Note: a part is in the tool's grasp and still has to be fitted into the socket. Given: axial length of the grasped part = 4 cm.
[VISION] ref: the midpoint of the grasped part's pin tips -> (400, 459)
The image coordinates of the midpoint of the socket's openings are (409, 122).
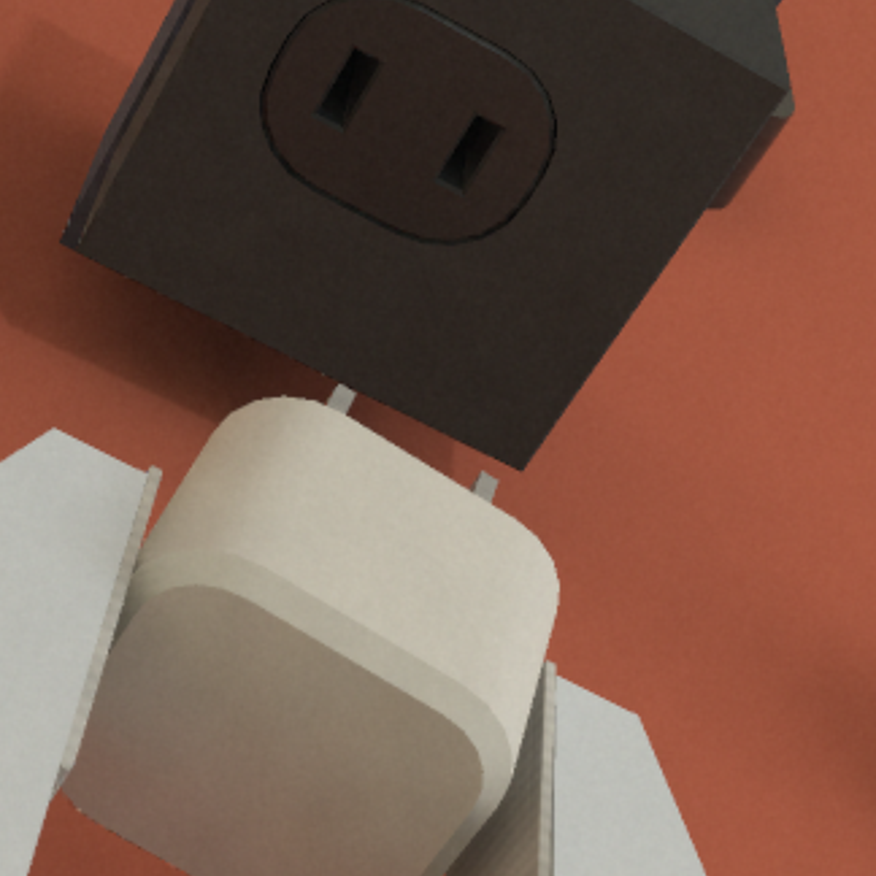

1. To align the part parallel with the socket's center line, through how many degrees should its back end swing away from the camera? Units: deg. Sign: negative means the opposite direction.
+3
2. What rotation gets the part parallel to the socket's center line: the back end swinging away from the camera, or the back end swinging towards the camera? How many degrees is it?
3° away
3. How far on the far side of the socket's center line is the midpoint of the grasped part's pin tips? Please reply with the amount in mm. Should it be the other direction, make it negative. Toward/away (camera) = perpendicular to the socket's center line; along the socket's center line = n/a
+6.3
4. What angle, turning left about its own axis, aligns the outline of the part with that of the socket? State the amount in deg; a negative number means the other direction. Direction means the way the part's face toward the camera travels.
+1
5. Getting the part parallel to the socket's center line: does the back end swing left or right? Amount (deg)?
8° right
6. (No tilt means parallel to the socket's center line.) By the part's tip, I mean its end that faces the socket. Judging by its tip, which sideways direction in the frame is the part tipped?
Right
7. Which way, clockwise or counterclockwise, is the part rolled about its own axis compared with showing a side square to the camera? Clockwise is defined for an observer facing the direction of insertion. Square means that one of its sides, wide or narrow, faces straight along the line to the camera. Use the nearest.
Clockwise
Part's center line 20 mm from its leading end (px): (340, 597)
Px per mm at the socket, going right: 10.9
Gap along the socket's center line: 46.7 mm
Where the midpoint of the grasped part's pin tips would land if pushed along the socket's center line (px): (432, 187)
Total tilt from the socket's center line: 9°
